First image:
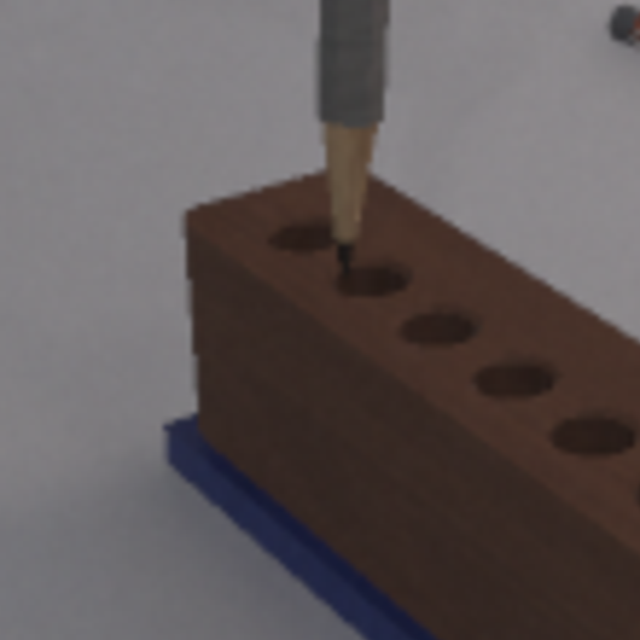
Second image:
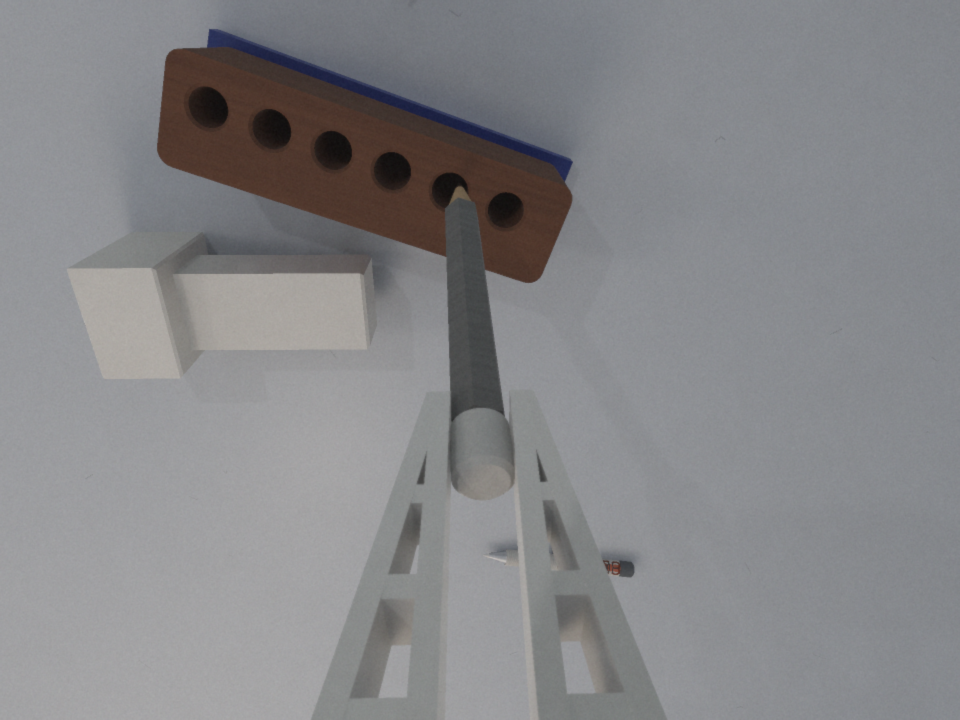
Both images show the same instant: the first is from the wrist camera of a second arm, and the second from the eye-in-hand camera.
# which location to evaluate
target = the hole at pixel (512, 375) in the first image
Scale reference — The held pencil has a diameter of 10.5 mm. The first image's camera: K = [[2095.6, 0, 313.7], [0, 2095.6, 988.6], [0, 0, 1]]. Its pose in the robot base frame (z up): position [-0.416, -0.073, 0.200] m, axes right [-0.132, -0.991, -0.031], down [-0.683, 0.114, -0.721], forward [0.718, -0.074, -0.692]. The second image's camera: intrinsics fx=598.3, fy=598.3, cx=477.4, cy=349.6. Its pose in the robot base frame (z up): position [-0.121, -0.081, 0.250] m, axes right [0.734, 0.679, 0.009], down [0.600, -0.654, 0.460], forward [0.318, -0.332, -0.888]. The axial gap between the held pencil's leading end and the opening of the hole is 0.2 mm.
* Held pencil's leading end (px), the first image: (344,276)
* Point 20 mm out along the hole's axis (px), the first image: (516,246)
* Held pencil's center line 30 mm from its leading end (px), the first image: (351,77)
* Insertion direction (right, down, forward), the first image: [0.03, 0.72, 0.69]
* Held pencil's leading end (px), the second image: (459,184)
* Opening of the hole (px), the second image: (332,151)
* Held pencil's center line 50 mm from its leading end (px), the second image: (464,253)
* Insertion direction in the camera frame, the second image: [-0.01, -0.46, 0.89]
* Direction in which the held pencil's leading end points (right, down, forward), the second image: [-0.06, -0.59, 0.81]
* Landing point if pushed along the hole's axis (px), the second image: (459,184)
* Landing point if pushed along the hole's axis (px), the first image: (344,277)
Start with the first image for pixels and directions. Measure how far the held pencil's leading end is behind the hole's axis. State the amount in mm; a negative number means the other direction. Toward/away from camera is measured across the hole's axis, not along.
33.2
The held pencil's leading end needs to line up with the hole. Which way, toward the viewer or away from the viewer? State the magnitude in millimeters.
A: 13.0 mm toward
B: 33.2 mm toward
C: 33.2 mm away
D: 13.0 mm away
B
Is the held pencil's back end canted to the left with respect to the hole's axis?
No
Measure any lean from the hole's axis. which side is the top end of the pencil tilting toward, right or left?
right
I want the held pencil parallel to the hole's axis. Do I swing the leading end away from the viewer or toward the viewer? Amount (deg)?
Away, 9°
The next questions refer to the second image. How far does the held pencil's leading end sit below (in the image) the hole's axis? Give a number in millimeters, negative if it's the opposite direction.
10.6
